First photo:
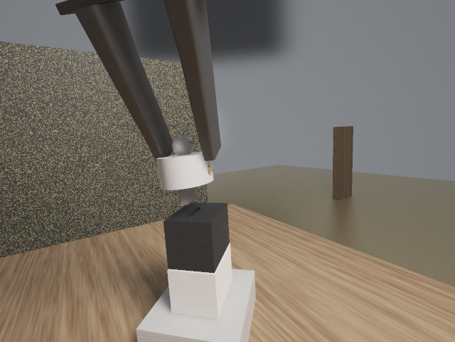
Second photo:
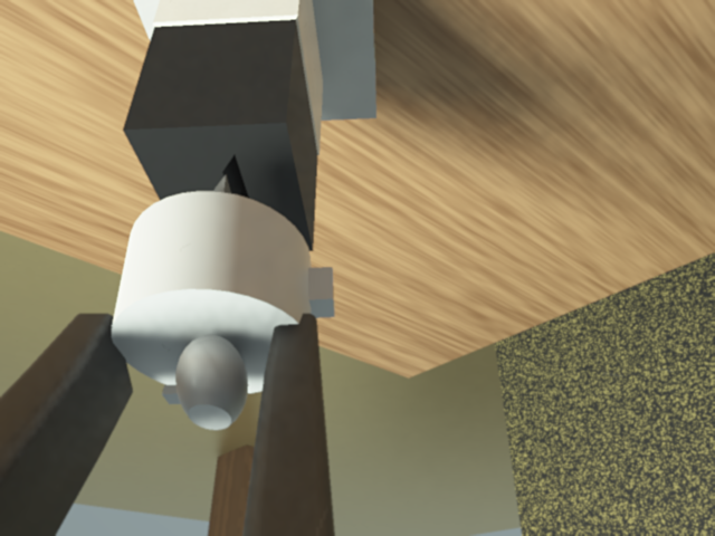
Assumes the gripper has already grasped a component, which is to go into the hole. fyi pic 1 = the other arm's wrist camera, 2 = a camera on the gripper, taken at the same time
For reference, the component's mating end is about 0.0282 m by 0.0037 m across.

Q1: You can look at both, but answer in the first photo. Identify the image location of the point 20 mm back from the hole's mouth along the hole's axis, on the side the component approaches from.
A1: [193, 190]
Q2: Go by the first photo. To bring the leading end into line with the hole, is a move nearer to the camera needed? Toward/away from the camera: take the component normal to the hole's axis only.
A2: no
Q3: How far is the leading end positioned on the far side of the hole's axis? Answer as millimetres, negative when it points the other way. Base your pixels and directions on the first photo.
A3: -6.7
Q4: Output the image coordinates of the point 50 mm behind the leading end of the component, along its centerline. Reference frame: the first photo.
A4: [183, 144]
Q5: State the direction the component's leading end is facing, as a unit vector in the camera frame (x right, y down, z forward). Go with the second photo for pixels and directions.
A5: [-0.05, -0.83, 0.55]
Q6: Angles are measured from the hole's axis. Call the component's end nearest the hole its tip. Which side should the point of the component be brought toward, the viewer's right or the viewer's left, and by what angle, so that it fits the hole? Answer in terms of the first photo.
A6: The viewer's left, 3°
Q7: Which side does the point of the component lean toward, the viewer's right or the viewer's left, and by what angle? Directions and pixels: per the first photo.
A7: The viewer's right, 3°
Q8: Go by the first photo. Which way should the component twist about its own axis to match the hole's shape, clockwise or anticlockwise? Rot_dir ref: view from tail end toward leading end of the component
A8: anticlockwise
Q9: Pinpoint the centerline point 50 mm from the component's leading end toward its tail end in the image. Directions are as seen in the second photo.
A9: [212, 389]
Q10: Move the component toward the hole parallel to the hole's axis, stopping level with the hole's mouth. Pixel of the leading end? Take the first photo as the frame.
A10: [191, 214]
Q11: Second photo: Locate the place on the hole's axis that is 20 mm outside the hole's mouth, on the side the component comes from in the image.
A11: [230, 251]
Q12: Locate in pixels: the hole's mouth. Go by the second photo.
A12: [239, 194]
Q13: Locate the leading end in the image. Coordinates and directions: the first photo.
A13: [190, 201]
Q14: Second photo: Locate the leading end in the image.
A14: [228, 209]
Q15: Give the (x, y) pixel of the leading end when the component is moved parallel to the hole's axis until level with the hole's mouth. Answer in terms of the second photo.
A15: [233, 176]
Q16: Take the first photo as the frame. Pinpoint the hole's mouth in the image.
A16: [194, 211]
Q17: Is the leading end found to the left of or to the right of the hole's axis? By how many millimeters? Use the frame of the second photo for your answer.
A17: left, 2.2 mm
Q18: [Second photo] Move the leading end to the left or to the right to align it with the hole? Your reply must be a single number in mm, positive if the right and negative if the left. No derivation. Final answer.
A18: 2.2
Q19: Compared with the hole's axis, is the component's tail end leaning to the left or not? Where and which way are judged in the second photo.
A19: no
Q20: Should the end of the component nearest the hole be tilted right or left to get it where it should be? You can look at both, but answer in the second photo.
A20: right
